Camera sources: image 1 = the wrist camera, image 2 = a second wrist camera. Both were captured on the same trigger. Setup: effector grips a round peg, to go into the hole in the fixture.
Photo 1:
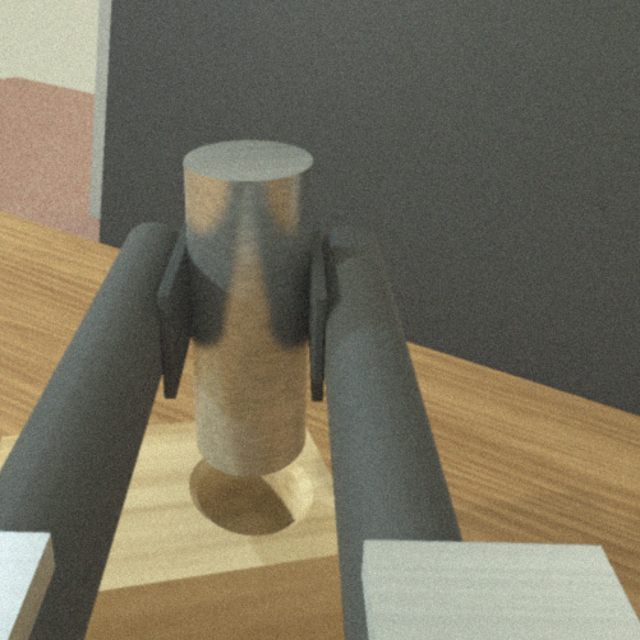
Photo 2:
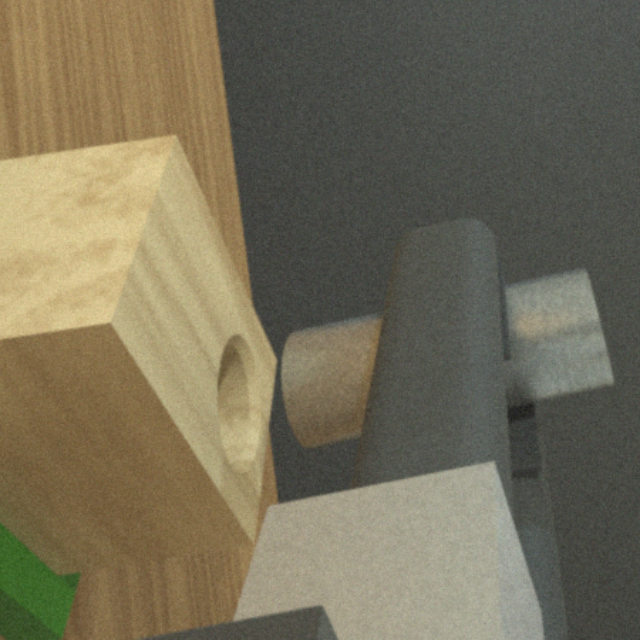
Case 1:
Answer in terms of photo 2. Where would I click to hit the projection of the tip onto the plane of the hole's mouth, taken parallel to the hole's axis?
[237, 398]
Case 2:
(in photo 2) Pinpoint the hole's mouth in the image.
[240, 401]
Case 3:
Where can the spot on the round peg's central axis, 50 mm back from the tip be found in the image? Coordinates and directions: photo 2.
[530, 340]
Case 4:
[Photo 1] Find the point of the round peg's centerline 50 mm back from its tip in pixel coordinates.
[249, 230]
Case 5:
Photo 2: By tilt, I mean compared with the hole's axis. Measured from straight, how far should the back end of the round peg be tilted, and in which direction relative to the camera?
7°, away from the camera
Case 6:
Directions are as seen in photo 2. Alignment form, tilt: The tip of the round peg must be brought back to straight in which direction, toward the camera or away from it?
The tip must be brought back 7° toward the camera.
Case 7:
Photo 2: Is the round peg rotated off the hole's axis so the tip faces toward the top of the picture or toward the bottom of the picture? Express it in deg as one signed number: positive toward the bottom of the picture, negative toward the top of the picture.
3
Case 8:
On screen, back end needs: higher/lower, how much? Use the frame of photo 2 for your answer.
Lower, 3°
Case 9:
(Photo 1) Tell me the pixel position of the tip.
[251, 434]
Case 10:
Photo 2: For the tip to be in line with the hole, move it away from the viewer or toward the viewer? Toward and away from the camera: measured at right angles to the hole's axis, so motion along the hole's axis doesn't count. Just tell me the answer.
away
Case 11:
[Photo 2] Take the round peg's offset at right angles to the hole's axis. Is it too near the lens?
Yes
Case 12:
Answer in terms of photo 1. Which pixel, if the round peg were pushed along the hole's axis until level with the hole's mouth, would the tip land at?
[243, 488]
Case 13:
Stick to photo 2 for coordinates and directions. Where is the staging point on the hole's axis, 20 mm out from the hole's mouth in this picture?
[331, 387]
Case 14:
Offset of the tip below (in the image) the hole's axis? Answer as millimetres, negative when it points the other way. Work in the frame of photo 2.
-1
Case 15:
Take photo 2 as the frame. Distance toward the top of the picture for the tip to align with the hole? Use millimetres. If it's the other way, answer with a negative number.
-1
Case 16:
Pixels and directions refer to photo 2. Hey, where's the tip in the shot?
[304, 388]
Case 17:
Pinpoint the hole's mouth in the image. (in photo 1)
[251, 486]
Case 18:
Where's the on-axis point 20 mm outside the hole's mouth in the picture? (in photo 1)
[261, 412]
